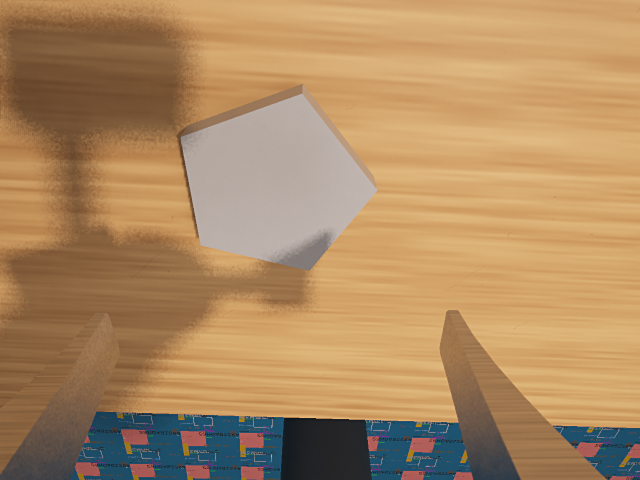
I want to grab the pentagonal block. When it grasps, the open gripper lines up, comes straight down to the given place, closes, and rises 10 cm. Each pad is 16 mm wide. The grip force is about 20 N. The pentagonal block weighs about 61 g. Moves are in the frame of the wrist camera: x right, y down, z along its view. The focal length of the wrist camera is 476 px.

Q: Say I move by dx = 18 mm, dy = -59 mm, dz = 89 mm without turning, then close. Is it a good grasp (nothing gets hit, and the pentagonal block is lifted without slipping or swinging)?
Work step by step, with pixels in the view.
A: Open fingertips: (234, 168) and (431, 167)
Their height above the table: -6 mm
Way in: a finger hits the pentagonal block at (226, 173).
Answer: No.

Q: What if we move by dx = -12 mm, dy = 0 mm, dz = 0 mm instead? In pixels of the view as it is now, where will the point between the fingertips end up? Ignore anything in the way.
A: (237, 330)

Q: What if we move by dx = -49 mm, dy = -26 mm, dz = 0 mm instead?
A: (103, 236)

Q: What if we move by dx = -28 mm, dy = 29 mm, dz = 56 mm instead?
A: (221, 377)

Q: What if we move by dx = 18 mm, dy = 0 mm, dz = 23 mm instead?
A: (340, 317)
